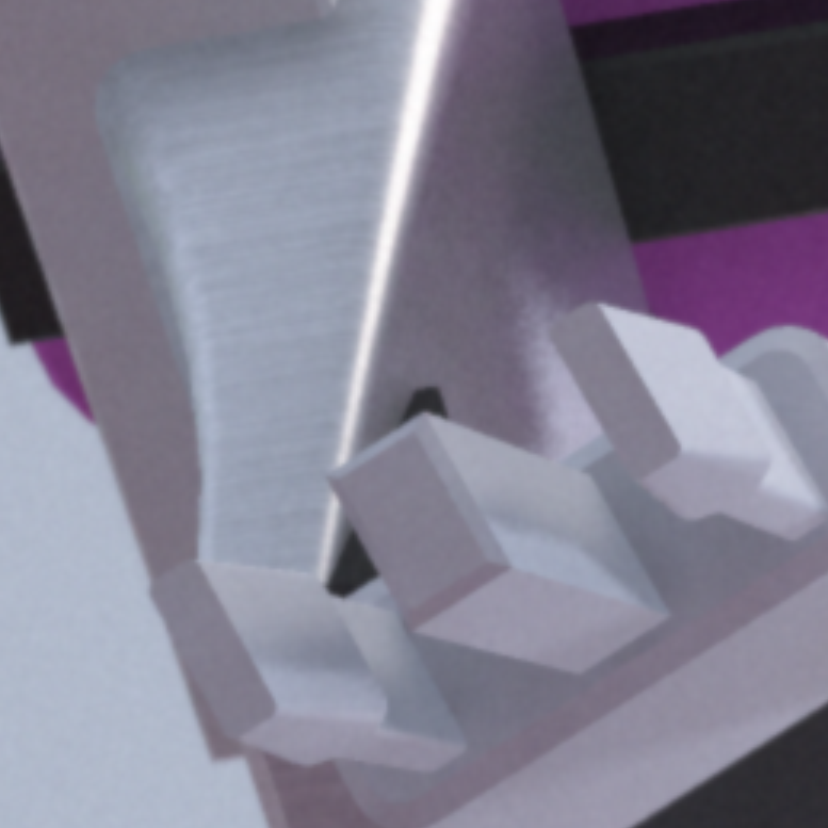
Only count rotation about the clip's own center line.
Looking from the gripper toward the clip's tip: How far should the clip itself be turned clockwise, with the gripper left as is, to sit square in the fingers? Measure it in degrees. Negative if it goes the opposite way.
-24

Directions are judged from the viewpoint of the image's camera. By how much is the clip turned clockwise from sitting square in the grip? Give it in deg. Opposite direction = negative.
-24

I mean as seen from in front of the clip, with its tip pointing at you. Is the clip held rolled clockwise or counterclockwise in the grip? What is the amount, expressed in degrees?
24 deg counterclockwise
